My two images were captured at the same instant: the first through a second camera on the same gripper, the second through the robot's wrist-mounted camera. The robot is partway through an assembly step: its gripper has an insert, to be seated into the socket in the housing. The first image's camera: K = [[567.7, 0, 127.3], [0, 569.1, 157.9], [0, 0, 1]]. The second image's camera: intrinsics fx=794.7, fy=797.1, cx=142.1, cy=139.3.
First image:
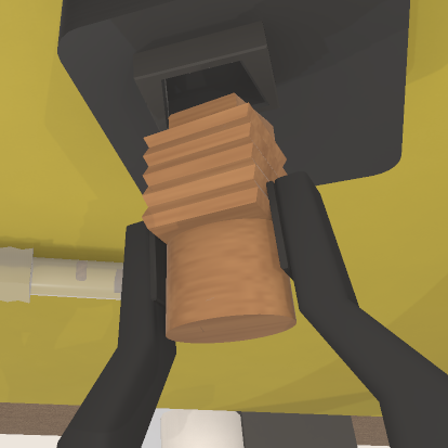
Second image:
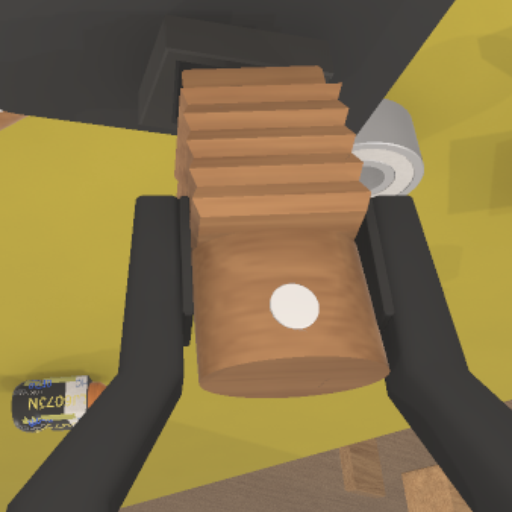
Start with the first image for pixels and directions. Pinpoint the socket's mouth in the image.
(209, 94)
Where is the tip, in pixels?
(214, 120)
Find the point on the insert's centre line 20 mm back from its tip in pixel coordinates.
(219, 200)
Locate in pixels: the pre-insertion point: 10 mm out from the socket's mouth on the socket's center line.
(213, 131)
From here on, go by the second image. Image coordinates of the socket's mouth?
(232, 101)
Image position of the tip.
(246, 95)
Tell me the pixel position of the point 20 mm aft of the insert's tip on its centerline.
(264, 202)
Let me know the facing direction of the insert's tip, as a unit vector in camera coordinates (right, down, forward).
[-0.05, -0.79, 0.61]
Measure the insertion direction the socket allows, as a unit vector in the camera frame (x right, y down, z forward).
[0.00, -0.80, 0.60]
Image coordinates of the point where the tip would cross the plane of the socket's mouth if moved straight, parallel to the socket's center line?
(244, 81)
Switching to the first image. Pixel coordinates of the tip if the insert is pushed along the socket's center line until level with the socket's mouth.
(213, 110)
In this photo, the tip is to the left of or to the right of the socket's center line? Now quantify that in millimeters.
0.5 mm right
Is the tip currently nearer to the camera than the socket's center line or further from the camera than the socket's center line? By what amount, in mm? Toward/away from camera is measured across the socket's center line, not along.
5.3 mm further
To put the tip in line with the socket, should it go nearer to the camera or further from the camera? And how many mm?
5.3 mm nearer
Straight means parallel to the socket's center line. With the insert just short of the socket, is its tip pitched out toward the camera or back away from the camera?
Out toward the camera
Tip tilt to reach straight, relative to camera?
2° away from the camera.
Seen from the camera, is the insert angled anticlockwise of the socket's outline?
Yes
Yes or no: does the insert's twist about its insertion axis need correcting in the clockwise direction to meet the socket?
Yes
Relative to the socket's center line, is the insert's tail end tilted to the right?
no
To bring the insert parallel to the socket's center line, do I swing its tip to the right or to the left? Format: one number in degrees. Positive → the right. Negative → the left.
-2
